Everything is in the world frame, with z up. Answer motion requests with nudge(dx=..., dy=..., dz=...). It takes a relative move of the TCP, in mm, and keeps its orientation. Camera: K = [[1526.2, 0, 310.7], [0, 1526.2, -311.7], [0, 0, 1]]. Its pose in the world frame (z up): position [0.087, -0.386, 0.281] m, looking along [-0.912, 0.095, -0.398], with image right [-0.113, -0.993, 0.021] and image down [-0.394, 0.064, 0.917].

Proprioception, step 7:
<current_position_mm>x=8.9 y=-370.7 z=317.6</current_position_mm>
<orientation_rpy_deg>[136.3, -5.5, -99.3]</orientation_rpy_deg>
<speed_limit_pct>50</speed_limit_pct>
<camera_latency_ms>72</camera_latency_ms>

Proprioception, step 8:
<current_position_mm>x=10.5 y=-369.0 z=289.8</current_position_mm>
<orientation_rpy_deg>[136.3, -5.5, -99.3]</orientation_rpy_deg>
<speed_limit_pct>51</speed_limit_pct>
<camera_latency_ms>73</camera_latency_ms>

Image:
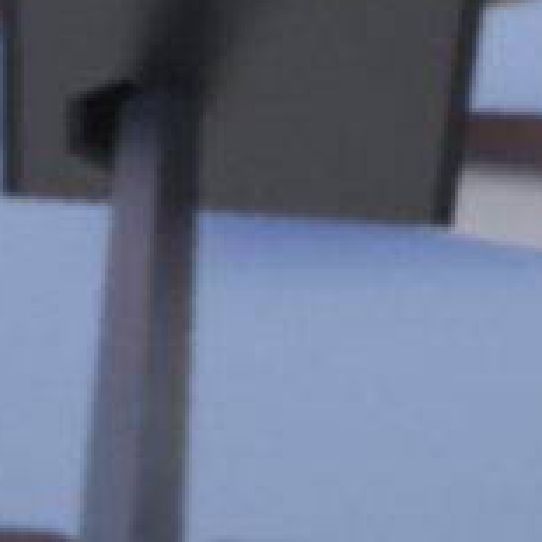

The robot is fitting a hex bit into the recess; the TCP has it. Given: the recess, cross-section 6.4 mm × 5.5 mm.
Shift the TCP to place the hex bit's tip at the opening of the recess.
nudge(dx=-1.0, dy=2.6, dz=0.5)

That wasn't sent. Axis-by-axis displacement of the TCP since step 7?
x=1.6 y=1.7 z=-27.8

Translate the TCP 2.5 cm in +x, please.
nudge(dx=25.0, dy=0.0, dz=0.0)
